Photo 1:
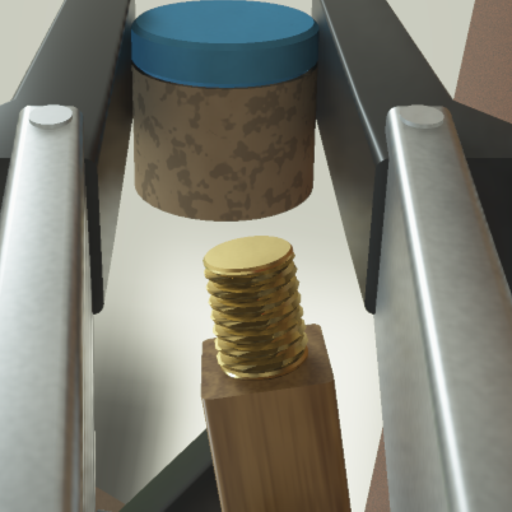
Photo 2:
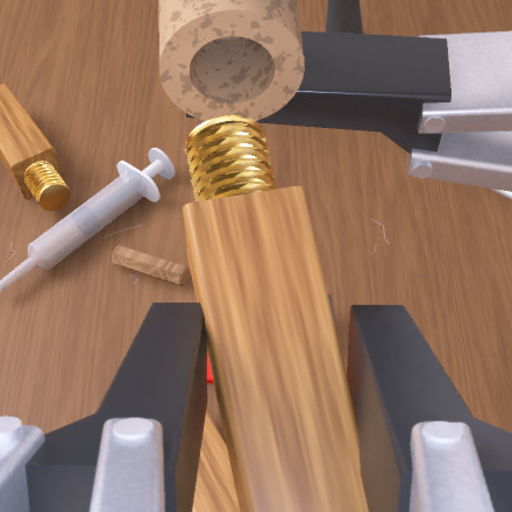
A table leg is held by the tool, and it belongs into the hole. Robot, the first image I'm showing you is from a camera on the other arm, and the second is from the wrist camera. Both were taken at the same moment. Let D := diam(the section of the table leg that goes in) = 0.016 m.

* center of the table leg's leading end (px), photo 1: [247, 251]
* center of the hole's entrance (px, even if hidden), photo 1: [223, 181]
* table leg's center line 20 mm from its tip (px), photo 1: [264, 362]
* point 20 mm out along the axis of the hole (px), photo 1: [222, 291]
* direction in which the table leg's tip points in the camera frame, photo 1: [-0.15, -0.98, -0.15]
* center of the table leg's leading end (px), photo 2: [224, 138]
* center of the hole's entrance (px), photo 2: [232, 71]
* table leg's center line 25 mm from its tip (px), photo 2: [248, 251]
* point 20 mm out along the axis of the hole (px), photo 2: [237, 146]
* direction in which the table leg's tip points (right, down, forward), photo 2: [-0.19, -0.92, 0.34]
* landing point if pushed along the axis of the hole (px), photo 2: [221, 87]
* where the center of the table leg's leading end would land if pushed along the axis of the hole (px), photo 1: [248, 175]

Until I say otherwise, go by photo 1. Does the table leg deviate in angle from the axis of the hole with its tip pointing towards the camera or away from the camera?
away

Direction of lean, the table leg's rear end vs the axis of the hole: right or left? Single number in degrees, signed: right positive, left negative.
9

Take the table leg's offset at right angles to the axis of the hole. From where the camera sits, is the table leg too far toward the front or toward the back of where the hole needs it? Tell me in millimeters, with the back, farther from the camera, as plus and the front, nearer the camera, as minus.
+2 mm

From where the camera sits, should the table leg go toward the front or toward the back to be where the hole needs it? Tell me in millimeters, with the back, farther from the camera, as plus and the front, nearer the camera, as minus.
-2 mm

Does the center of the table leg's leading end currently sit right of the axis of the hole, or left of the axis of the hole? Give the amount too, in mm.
4 mm right

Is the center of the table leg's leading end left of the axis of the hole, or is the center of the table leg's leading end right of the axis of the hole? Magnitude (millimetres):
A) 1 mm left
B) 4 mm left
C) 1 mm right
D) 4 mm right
D
